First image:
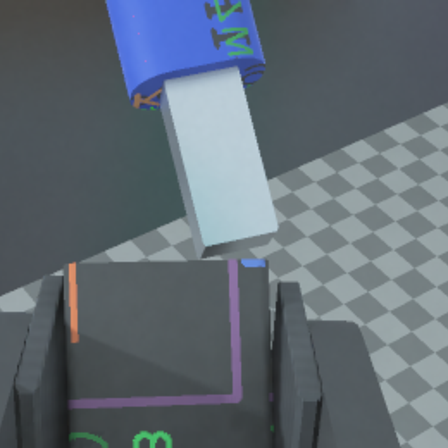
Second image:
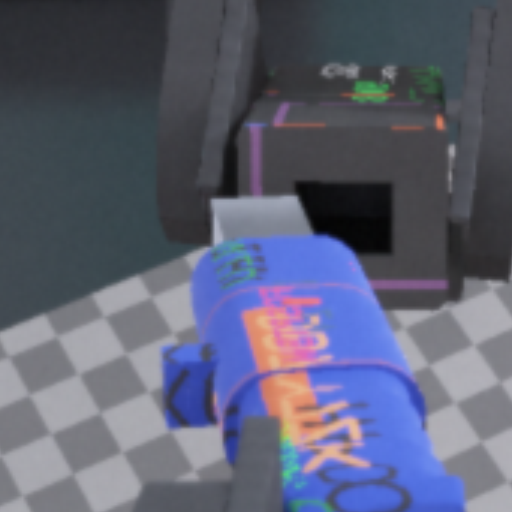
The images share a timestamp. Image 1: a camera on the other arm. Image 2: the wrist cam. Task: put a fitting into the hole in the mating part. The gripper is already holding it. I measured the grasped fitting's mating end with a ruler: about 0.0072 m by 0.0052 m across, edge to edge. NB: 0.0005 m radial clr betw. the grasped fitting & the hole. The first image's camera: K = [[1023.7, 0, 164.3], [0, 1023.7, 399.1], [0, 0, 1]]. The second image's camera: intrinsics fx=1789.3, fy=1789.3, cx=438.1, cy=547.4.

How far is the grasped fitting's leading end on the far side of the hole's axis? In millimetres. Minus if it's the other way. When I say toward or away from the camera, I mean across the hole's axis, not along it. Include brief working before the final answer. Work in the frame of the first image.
The first image: tip at [237, 245], hole at [159, 273]
The second image: tip at [254, 225], hole at [343, 219]
Let g be the gap along the axis, d the offset away from the first image's camera, and s the offset to the right in the first image
s ≈ 7.4 mm
In the first image it looks 2.3 mm out along the axis: 0.99 g - 0.13 d = 2.3
In the second image it looks 1.9 mm out along the axis: 0.21 g + 0.98 d + 0.05 s = 1.9
Solving: g = 2.5 mm, d = 1.0 mm
So: +1.0
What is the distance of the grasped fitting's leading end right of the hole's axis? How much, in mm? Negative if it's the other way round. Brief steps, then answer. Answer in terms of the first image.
Tip at [237, 245], hole at [159, 273]
Gap along the axis ≈ 2.4 mm
Pushed straight in, it lands at [238, 271]
Its miss has a component of 78.8 px right
Scale that way ≈ 10.62 px/mm
Offset = 78.8 / 10.62 = 7.4 mm
So: +7.4
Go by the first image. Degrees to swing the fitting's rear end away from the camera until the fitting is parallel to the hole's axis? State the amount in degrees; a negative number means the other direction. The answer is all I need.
-4
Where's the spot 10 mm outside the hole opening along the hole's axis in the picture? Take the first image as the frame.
[156, 166]
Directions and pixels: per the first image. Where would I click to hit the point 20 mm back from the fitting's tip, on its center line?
[188, 47]
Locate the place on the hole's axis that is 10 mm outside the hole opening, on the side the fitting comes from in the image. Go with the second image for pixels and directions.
[339, 245]
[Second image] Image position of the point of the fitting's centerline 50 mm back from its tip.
[344, 482]
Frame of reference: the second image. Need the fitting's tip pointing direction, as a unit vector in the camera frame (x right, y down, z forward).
[-0.20, -0.47, 0.86]
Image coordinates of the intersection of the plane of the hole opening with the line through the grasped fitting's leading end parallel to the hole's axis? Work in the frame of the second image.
[256, 219]
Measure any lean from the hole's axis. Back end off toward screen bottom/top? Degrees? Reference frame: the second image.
Toward screen bottom, 6°
